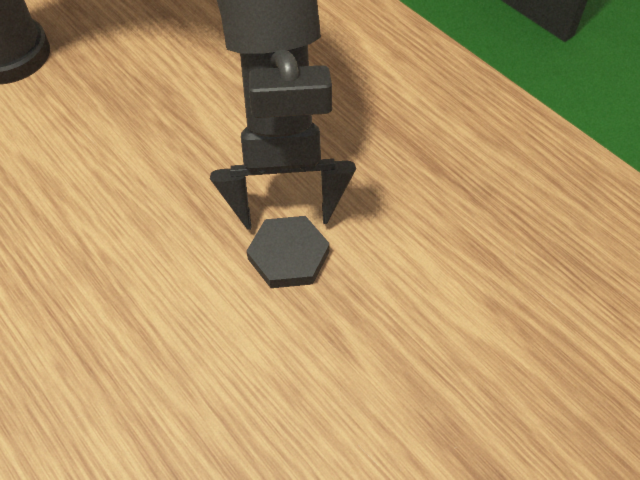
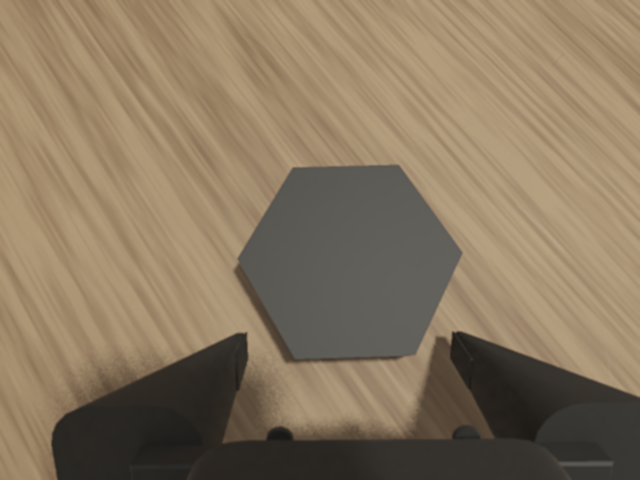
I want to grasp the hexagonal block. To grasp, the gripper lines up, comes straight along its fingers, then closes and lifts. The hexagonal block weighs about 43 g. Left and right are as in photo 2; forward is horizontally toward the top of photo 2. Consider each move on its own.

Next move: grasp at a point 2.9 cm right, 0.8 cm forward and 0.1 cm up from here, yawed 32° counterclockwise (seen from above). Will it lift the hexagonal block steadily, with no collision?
No.

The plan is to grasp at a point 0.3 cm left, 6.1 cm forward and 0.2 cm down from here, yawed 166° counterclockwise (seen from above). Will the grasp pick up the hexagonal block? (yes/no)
no

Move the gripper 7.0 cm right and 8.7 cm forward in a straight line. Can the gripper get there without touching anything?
No

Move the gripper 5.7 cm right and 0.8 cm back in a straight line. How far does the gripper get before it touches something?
About 1.2 cm
